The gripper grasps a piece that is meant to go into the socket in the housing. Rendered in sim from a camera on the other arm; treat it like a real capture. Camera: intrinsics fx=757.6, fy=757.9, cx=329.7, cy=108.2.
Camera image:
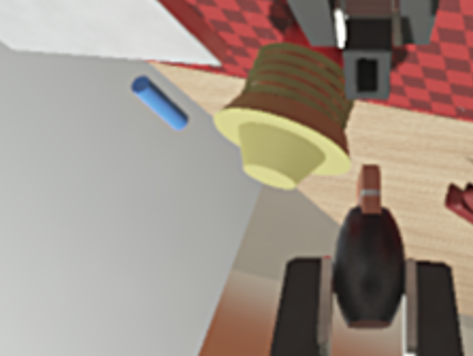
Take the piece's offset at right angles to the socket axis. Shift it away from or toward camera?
Away
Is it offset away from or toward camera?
Toward
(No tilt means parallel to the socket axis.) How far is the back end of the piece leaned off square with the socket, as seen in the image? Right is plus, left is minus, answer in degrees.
2.1°
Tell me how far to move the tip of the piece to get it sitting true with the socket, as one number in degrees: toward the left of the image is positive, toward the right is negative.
-2.1°
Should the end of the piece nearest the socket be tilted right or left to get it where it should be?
right
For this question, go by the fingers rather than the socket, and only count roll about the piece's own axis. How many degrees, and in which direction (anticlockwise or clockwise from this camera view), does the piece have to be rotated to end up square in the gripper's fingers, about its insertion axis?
7.4°, anticlockwise
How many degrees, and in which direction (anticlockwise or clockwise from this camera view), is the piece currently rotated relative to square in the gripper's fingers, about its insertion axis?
7.4°, clockwise
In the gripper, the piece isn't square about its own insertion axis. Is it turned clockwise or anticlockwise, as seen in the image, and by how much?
clockwise, 7.4°
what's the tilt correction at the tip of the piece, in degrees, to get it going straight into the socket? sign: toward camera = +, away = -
-6.7°
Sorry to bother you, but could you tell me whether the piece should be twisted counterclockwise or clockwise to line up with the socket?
Counterclockwise
